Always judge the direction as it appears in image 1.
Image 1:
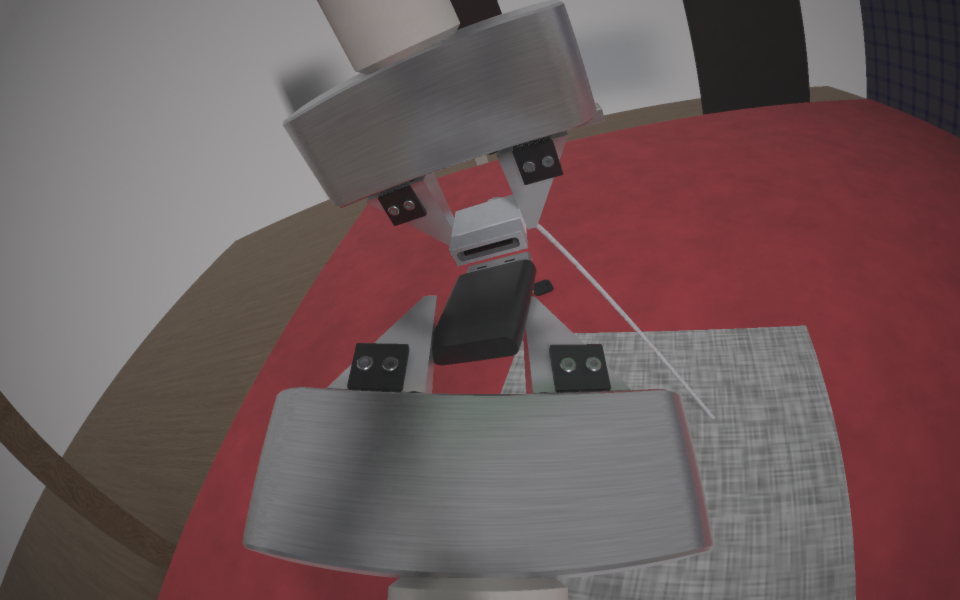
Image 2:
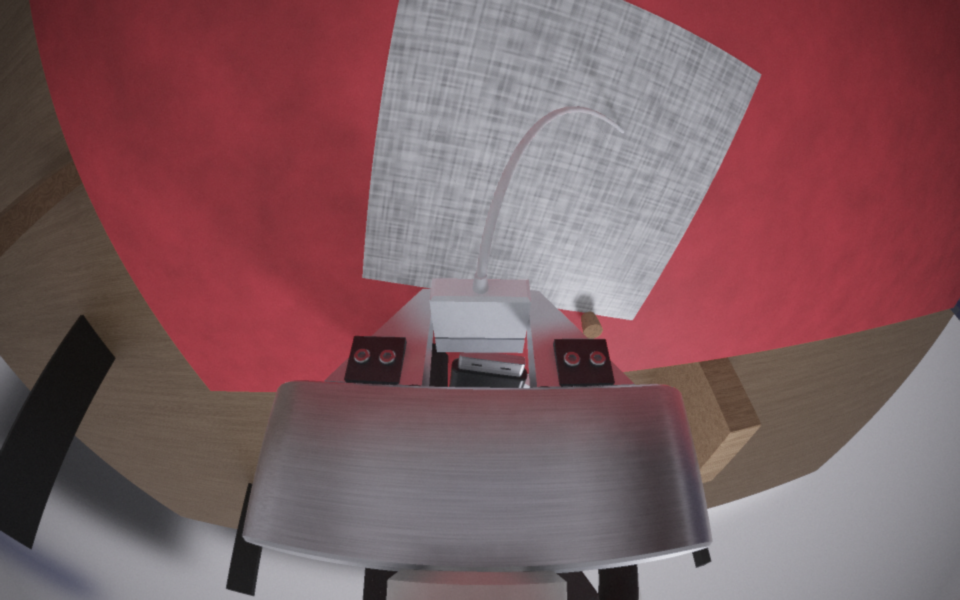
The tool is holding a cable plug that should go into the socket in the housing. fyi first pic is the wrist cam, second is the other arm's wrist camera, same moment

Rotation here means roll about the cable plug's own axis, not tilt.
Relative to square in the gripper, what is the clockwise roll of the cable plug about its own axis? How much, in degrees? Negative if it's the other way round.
-25
